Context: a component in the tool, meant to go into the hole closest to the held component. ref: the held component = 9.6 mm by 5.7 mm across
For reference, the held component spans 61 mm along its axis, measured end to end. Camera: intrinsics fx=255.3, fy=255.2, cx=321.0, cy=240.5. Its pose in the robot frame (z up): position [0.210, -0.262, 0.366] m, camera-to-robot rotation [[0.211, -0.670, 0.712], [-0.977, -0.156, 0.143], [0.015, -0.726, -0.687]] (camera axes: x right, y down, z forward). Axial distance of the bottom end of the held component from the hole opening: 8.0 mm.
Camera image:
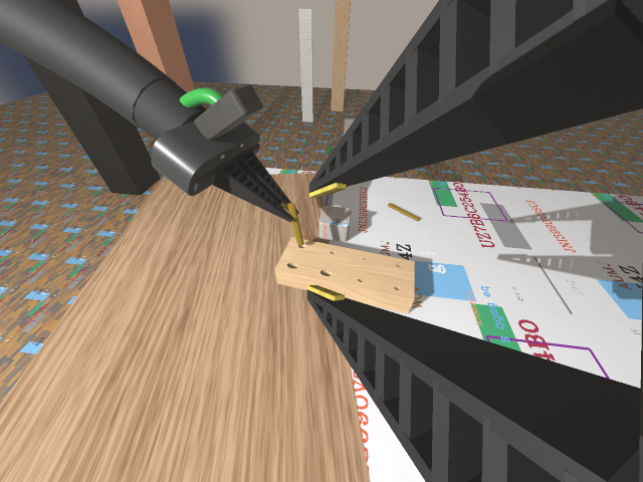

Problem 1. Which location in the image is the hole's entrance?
(302, 246)
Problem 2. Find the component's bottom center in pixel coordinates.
(300, 244)
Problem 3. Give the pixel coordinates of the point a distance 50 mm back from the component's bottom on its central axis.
(292, 211)
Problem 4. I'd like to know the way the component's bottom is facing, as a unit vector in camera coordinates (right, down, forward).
[0.14, 0.78, 0.60]
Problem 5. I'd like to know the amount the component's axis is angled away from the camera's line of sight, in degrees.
53 deg
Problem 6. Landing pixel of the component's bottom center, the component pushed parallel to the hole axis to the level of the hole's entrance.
(301, 248)
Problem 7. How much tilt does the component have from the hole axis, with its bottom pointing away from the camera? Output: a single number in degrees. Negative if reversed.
-7
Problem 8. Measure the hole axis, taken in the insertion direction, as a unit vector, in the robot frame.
[0.00, 0.00, -1.00]
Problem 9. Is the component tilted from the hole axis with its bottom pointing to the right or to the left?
right
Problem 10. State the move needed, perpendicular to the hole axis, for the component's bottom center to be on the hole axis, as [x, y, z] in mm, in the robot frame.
[4.5, -0.3, 0.0]
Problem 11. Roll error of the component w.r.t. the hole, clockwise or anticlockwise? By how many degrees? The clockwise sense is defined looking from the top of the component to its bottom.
Unclear from this view: somewhere between 25 deg clockwise and 22 deg anticlockwise. I'd look again from closer, or from another side.
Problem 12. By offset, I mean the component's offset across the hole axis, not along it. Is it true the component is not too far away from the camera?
Yes
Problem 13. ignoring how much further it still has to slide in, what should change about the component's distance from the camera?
make it farther
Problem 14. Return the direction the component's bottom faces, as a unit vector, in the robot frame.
[-0.07, -0.17, -0.98]
